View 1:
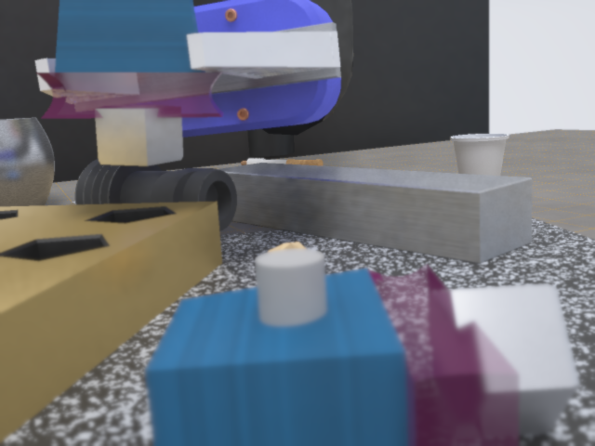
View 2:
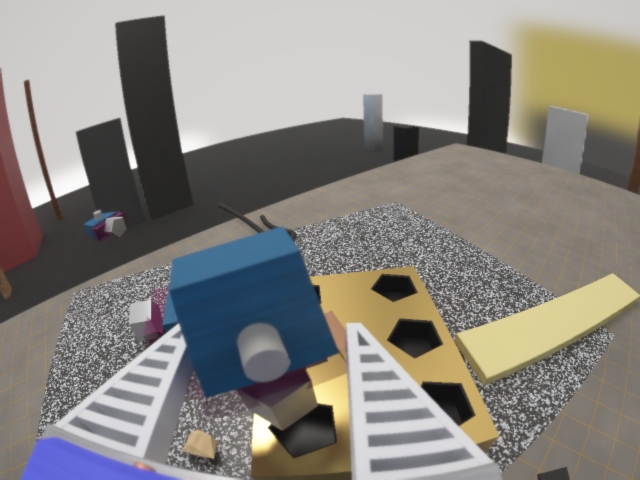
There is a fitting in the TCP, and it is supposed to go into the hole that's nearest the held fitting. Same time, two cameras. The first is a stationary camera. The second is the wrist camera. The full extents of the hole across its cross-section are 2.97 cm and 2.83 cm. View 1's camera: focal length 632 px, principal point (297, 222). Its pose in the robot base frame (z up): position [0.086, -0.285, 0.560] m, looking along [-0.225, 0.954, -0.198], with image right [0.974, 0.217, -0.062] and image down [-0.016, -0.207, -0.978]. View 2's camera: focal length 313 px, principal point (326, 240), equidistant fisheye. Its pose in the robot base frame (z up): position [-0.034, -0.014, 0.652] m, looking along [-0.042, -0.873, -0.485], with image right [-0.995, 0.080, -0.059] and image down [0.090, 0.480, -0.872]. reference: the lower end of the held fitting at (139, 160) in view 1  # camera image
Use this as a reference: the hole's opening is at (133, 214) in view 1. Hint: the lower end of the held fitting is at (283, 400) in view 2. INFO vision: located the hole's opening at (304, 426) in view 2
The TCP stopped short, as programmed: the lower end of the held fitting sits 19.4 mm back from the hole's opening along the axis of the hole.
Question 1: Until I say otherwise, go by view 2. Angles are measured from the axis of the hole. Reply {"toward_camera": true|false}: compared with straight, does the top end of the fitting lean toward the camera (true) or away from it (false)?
{"toward_camera": false}
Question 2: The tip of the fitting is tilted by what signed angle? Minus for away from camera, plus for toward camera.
+2°
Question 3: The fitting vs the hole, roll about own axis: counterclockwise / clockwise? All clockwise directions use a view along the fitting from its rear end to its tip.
counterclockwise
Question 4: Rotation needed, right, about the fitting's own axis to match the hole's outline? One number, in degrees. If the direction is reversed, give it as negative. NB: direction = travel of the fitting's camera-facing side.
-18
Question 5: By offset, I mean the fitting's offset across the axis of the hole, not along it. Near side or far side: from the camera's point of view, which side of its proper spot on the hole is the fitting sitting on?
Far side
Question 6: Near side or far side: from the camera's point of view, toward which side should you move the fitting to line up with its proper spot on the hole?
Near side
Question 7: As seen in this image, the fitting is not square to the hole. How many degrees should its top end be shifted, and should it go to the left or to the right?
3 degrees, to the right
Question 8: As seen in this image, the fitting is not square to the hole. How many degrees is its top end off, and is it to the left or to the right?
3 degrees, to the left
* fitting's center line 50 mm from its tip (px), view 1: (130, 8)
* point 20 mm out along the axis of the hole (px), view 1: (126, 158)
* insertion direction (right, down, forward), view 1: [0.06, 0.98, 0.20]
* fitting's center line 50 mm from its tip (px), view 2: (248, 308)
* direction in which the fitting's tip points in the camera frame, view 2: [0.13, 0.87, 0.47]
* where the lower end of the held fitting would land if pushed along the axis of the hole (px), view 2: (290, 422)
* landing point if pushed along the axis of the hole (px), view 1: (146, 215)
